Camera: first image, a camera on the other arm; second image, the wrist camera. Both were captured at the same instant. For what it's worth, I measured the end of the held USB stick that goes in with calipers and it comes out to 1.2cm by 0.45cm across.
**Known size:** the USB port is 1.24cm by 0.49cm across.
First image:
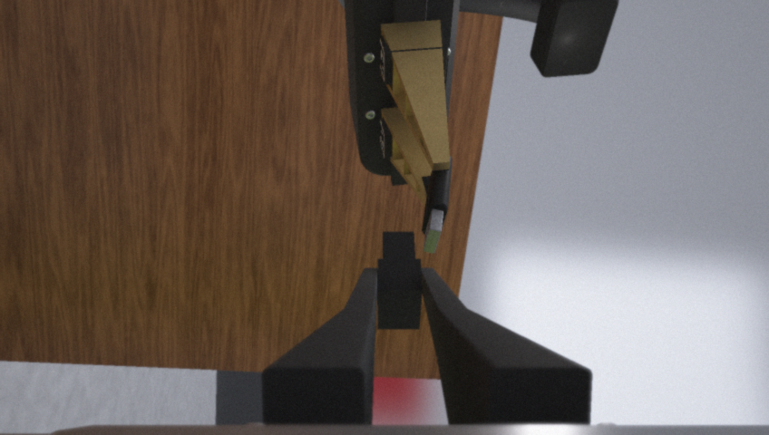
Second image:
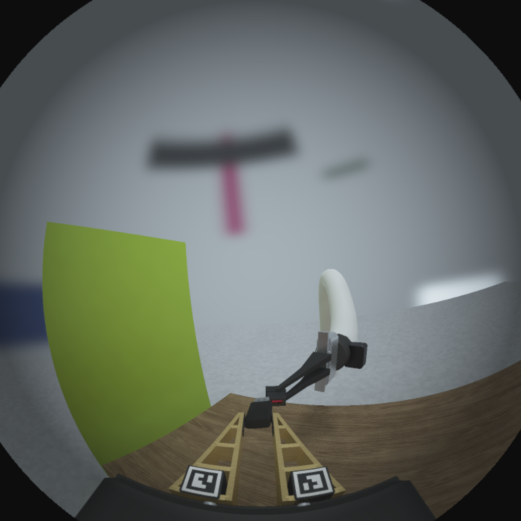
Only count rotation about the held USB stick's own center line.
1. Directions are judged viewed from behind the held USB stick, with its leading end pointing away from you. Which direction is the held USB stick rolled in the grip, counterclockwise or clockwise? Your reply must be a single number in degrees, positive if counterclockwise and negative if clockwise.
9

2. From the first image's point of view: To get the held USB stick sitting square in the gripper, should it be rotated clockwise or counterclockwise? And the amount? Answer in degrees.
counterclockwise, 9°

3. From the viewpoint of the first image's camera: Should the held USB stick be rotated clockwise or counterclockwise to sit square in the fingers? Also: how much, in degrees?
counterclockwise, 9°
